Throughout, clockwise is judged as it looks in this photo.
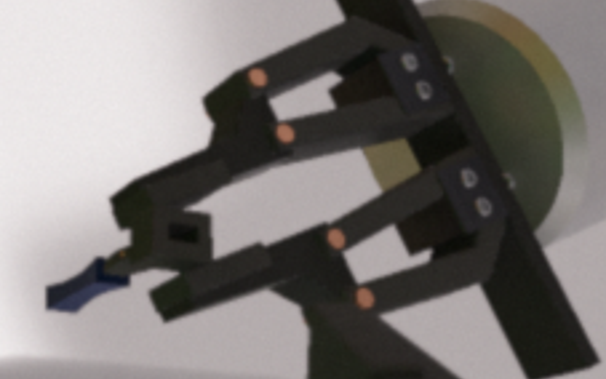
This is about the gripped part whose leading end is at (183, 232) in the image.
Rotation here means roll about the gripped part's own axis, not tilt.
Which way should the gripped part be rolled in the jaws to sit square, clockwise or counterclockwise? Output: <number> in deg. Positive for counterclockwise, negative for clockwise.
26
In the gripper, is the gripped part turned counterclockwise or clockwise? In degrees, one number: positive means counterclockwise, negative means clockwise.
-26
